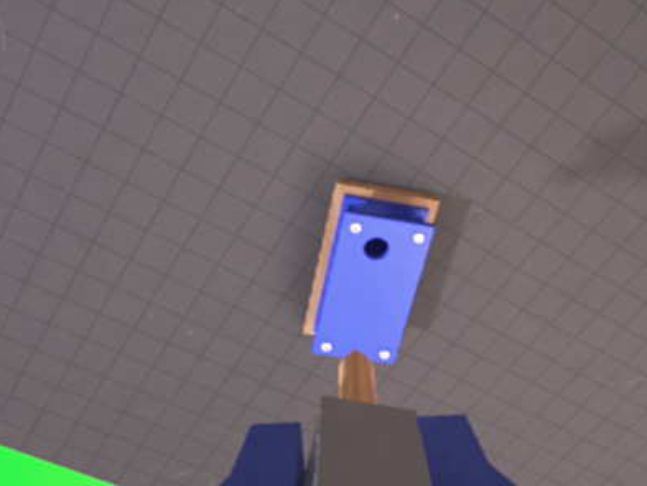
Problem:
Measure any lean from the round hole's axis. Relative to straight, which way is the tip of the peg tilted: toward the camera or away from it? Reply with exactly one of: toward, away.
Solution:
away
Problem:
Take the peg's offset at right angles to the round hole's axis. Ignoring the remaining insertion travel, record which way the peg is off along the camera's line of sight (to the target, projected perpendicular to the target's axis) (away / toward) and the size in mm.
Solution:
Toward, 15.2 mm
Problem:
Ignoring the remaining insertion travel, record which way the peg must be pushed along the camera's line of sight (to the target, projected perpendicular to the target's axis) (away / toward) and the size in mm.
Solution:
Away, 15.2 mm
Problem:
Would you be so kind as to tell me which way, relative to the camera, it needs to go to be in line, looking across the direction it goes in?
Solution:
Away from the camera
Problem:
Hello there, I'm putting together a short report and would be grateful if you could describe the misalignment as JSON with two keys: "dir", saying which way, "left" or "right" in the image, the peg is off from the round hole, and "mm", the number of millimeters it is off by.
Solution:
{"dir": "left", "mm": 9.7}
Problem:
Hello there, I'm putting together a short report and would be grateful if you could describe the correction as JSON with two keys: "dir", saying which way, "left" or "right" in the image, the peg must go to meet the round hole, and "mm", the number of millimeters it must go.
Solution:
{"dir": "right", "mm": 9.7}
